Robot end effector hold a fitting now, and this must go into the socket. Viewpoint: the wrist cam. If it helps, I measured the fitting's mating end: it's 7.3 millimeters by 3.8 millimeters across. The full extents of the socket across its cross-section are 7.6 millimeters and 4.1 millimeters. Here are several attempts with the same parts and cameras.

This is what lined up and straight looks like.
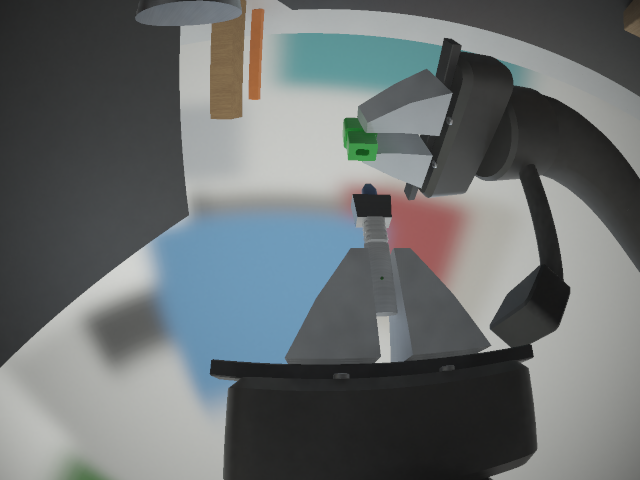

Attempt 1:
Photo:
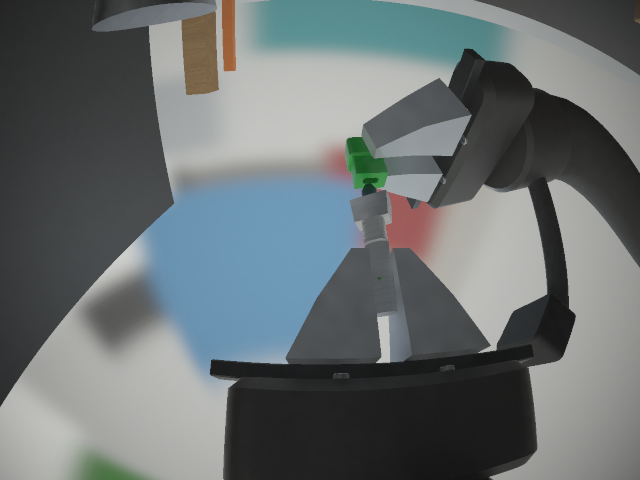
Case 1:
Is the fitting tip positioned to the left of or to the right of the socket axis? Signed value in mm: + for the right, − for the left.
-1.7

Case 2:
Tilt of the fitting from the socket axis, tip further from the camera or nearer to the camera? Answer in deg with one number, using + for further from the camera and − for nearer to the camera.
8

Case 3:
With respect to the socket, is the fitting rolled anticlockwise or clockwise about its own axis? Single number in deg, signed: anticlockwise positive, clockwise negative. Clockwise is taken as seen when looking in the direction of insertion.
25

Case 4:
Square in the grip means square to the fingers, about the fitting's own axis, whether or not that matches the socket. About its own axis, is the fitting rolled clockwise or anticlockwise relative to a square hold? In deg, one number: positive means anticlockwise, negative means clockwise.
25

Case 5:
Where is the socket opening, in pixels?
[370, 180]

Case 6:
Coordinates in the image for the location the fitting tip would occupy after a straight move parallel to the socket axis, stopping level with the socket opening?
[367, 181]

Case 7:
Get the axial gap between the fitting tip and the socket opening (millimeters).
2.0 mm

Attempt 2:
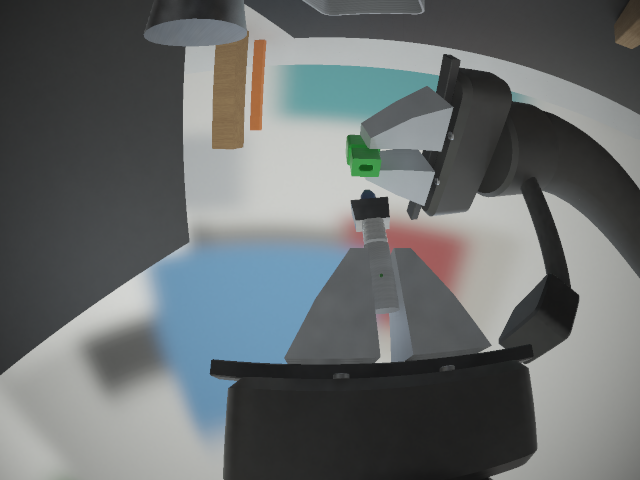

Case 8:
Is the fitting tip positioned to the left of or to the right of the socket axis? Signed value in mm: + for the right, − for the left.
-1.9

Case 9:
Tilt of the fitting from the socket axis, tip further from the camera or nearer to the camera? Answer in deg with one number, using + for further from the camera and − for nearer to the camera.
0

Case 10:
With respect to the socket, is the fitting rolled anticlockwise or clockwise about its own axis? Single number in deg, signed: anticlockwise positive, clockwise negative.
9

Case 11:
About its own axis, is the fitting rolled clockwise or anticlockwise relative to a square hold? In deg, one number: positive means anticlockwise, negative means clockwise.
9

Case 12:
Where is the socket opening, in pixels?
[366, 168]

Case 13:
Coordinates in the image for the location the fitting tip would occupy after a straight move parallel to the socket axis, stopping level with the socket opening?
[362, 168]

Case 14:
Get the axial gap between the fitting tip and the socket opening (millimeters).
19.0 mm

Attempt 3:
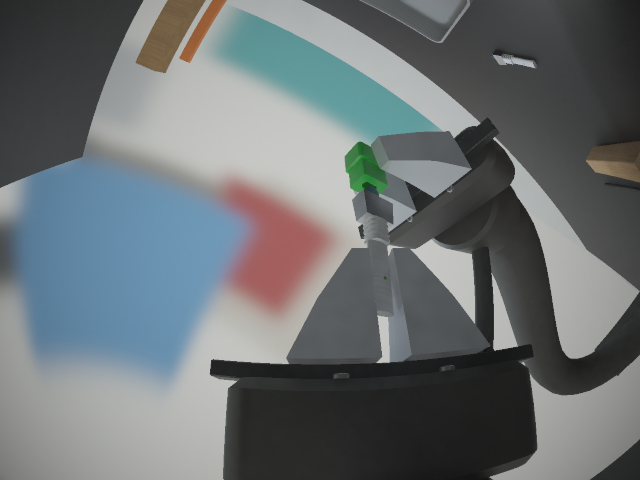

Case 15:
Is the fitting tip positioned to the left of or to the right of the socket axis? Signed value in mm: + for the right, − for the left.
0.8

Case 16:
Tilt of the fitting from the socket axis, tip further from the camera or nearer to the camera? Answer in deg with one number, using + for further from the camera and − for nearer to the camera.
2

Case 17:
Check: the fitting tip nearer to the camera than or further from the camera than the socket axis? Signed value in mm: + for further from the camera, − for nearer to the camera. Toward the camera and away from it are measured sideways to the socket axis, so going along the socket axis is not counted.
-1.8

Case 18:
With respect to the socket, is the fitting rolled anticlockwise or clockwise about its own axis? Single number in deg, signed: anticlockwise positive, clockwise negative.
0

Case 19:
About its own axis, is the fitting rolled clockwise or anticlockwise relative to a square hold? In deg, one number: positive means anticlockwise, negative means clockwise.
-31

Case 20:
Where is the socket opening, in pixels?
[369, 186]

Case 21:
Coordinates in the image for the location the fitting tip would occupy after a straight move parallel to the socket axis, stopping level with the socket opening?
[370, 184]

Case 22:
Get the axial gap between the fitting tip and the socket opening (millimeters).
1.2 mm

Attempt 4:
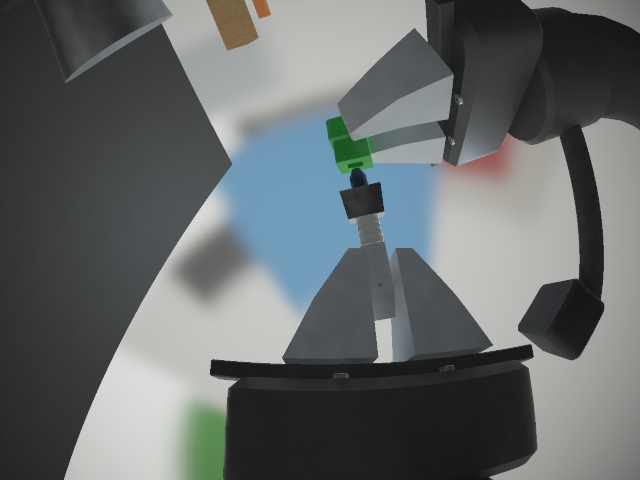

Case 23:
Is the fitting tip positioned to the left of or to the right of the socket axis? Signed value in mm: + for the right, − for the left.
-0.1

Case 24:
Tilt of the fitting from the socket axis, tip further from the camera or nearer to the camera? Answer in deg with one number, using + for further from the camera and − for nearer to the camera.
-2

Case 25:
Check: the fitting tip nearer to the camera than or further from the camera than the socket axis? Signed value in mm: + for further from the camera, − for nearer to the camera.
-1.3

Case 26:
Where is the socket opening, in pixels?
[355, 165]

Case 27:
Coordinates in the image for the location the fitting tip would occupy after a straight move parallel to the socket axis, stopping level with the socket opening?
[354, 163]

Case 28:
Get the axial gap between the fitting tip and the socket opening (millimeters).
2.5 mm

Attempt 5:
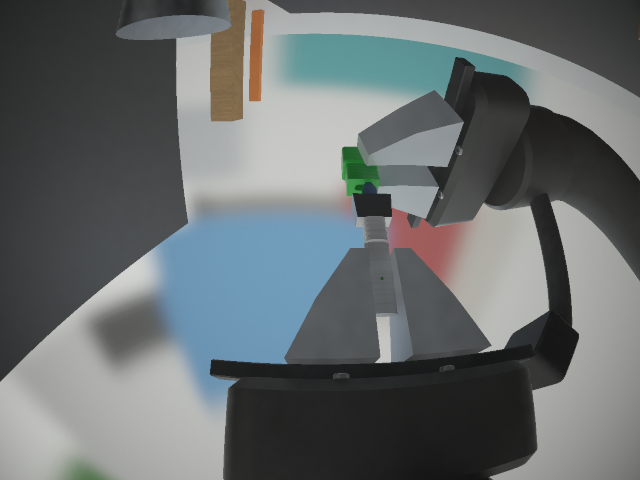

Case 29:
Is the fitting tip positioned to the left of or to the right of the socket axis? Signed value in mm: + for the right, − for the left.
2.9

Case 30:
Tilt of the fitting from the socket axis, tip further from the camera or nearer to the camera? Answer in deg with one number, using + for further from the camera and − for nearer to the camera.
-1

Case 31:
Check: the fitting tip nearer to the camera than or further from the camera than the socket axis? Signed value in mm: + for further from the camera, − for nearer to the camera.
-2.8

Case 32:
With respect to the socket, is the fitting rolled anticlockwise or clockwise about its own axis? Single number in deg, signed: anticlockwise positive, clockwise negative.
0

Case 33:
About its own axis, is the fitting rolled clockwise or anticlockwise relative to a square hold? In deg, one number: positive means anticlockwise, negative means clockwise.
0

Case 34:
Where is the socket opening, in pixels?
[362, 187]

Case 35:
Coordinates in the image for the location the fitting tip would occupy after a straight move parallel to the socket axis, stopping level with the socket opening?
[368, 183]

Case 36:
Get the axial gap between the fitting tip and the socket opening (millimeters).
0.2 mm

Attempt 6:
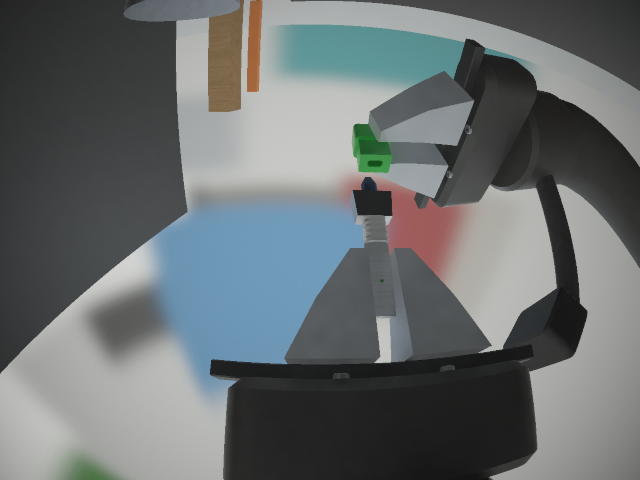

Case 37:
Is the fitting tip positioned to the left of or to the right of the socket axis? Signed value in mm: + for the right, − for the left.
-4.6

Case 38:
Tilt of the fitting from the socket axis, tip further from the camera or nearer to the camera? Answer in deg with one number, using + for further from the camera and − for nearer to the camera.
-6

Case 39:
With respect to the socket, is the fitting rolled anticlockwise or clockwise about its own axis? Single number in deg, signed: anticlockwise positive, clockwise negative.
-3

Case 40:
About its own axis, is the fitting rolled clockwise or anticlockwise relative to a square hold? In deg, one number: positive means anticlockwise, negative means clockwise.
-3

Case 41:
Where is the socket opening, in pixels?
[375, 163]

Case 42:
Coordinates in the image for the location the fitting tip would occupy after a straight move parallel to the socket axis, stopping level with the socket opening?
[365, 164]

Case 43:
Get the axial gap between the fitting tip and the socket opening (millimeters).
9.6 mm

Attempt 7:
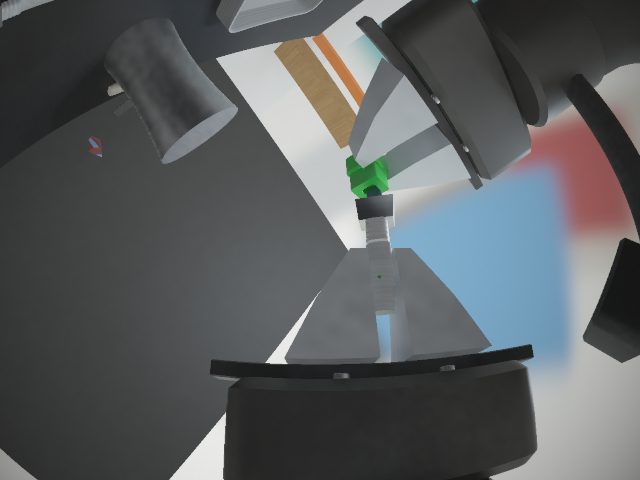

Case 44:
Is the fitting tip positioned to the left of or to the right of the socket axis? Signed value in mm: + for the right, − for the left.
1.9

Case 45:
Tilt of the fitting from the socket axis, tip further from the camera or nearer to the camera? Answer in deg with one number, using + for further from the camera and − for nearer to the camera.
2

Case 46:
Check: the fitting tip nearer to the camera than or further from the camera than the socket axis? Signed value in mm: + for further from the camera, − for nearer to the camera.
-1.3

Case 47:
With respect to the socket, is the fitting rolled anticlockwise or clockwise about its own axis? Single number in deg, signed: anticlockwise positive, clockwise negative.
-26

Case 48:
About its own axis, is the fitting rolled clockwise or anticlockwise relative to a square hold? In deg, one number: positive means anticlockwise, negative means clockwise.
16

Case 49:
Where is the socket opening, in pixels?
[370, 189]

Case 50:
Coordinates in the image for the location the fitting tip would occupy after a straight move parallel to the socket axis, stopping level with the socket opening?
[373, 187]

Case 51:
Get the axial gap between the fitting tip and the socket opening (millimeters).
0.2 mm
